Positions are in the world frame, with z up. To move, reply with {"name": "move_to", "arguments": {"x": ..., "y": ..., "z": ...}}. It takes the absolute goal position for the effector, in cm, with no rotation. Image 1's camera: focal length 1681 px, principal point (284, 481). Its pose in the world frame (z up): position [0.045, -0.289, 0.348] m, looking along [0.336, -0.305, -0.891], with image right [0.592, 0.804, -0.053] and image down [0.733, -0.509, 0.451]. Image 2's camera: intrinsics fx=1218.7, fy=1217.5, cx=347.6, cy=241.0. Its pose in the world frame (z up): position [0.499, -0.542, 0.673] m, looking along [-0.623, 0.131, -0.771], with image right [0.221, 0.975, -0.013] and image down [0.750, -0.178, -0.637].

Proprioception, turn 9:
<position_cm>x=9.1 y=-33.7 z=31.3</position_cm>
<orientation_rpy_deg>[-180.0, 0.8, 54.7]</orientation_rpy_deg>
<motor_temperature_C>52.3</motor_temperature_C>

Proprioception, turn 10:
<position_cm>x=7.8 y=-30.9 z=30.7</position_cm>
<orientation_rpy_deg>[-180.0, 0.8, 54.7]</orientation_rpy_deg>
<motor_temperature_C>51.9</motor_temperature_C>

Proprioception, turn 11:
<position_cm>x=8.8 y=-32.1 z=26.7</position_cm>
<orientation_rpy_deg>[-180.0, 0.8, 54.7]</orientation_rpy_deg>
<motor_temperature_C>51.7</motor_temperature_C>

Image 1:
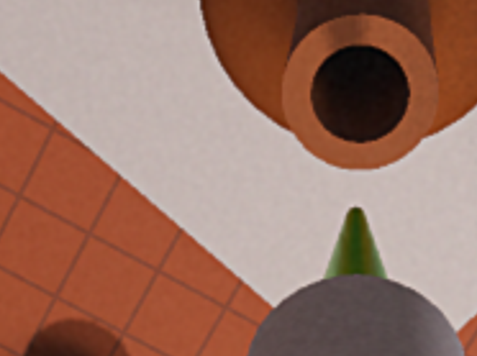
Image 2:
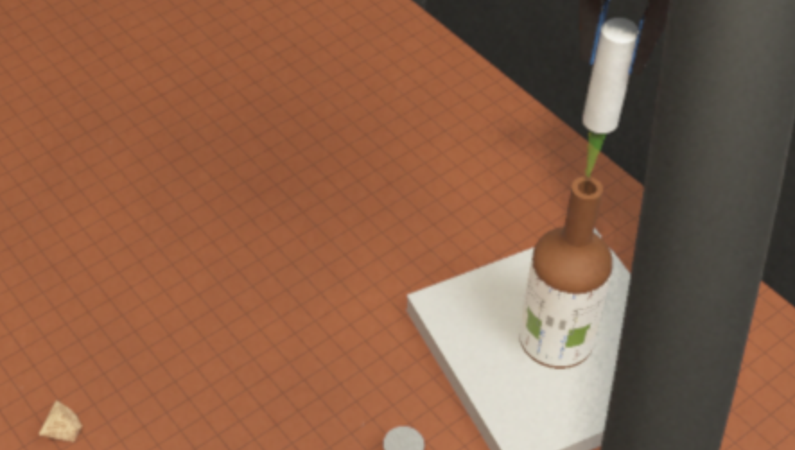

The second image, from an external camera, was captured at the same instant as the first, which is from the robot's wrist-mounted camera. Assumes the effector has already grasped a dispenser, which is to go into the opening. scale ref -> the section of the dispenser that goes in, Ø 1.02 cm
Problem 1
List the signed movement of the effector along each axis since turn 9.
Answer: x=-0.3 y=1.6 z=-4.6

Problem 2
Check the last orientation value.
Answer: [-180.0, 0.8, 54.7]
